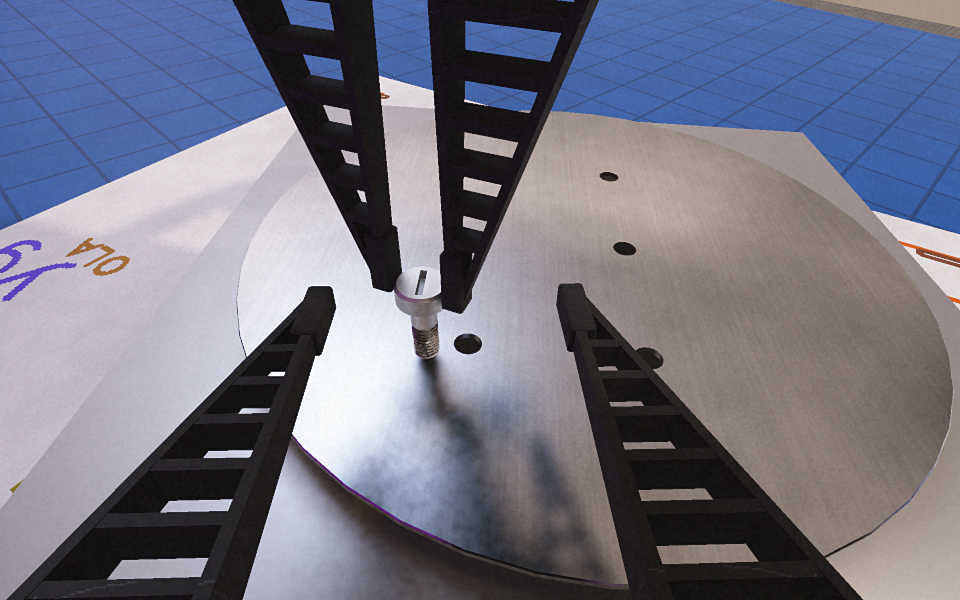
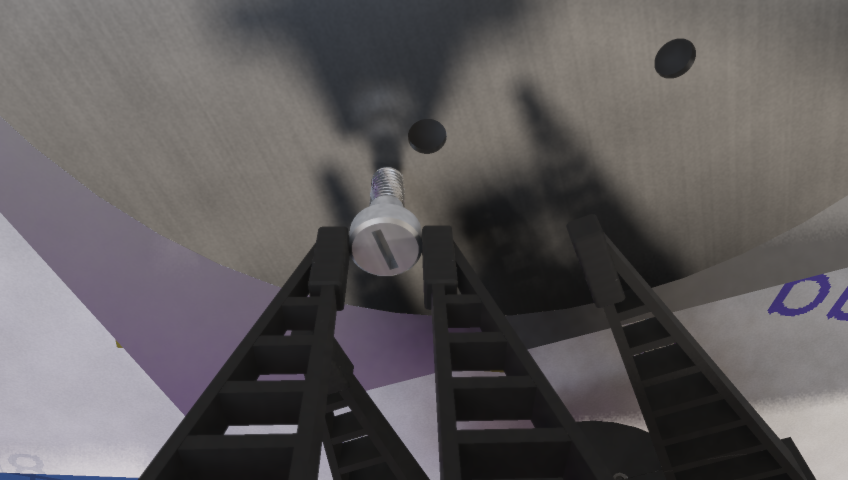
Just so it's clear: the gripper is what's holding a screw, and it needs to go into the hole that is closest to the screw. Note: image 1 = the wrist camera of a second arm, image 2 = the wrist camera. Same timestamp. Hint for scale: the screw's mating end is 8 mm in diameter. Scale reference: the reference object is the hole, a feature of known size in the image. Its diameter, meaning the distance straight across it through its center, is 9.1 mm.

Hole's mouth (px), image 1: (467, 343)
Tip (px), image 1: (426, 349)
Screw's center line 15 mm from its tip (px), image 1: (423, 314)
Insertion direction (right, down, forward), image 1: [-0.04, 0.73, 0.68]
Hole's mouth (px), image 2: (427, 136)
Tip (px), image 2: (387, 180)
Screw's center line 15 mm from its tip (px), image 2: (386, 216)
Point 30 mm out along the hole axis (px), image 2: (435, 208)
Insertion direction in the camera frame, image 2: [-0.05, -0.60, 0.79]
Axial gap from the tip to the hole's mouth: 3.0 mm
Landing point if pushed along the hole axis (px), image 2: (387, 174)
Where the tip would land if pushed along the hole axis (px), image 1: (427, 356)

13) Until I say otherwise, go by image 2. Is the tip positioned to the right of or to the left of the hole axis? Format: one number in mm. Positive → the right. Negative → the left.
-9.9

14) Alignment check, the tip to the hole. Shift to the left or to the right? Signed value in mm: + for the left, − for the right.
-9.9

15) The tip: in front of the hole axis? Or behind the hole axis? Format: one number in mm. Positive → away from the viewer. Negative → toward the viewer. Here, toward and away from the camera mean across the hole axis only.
9.6

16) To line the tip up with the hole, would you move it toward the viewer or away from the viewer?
Toward
